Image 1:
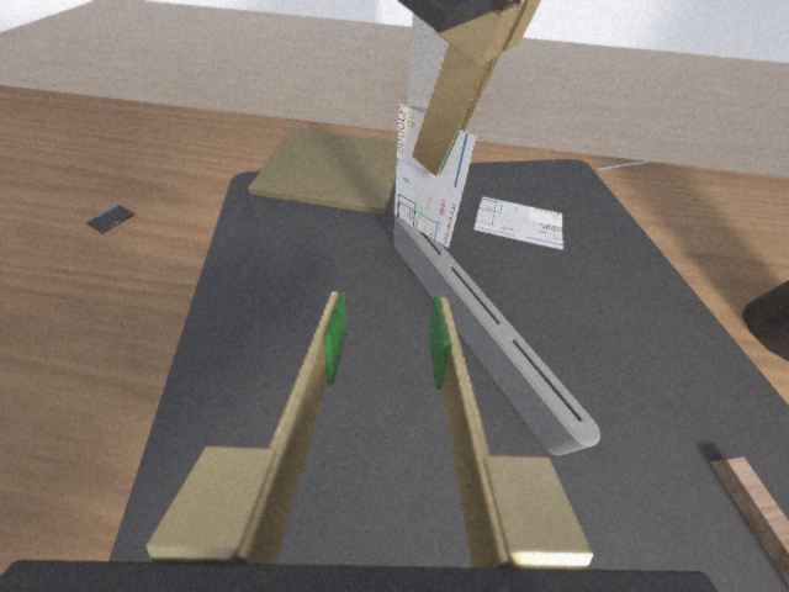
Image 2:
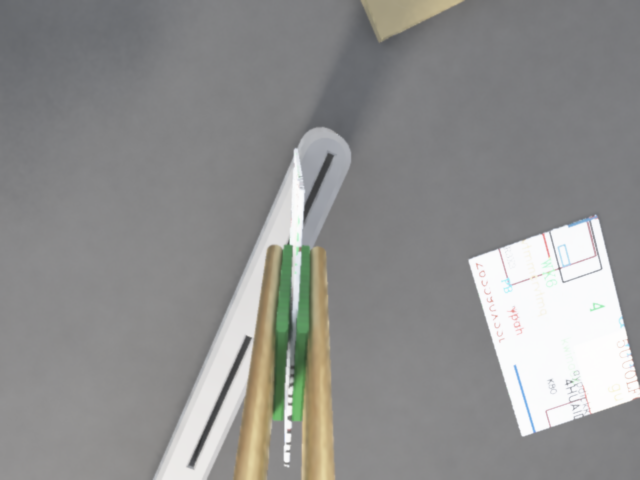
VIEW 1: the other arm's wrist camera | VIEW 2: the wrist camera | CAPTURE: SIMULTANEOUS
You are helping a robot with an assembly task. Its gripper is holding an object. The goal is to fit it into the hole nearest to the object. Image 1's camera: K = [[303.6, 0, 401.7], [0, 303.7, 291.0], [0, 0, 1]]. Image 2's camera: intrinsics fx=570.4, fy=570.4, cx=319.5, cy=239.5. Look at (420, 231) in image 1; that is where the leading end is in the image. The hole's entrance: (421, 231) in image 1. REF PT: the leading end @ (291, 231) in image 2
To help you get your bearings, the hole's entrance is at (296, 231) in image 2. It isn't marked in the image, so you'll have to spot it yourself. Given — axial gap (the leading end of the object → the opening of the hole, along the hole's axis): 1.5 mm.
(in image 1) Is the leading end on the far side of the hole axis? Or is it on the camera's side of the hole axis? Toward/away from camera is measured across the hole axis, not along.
Camera's side
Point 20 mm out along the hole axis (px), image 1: (424, 211)
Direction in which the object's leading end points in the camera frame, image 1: [-0.05, 0.58, 0.81]
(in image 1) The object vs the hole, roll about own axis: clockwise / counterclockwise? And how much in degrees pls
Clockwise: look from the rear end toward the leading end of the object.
21° counterclockwise
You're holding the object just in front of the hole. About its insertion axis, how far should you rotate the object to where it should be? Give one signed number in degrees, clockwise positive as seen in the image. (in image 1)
+21°
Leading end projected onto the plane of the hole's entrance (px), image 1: (420, 232)
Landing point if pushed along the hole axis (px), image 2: (291, 230)
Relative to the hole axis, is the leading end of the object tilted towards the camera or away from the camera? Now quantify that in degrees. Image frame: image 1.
1° towards
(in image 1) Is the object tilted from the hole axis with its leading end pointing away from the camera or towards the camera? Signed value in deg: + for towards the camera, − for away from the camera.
1
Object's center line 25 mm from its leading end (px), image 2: (292, 251)
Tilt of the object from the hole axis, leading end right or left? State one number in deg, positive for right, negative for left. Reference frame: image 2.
-1
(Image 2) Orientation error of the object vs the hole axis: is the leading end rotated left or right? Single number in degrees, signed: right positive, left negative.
-1
